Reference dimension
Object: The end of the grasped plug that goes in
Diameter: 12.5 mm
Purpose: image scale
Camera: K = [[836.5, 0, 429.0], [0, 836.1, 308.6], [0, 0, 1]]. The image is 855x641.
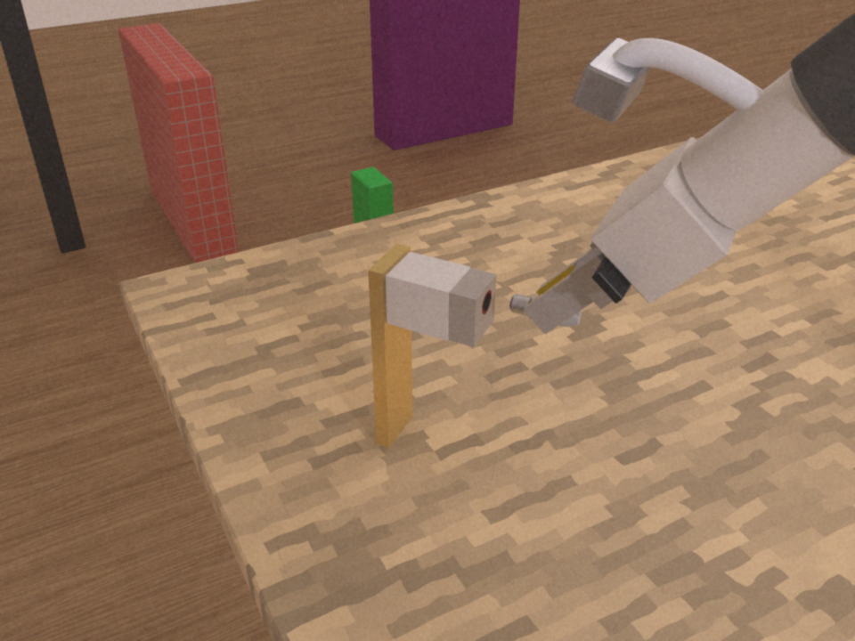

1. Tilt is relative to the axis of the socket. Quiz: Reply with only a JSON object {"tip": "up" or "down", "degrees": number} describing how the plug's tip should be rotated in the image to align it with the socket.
{"tip": "up", "degrees": 2}
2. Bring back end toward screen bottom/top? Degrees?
Toward screen bottom, 2°
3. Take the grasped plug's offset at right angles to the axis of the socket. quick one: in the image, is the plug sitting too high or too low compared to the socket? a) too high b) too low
a
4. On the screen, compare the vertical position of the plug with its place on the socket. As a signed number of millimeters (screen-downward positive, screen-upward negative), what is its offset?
-3.9 mm
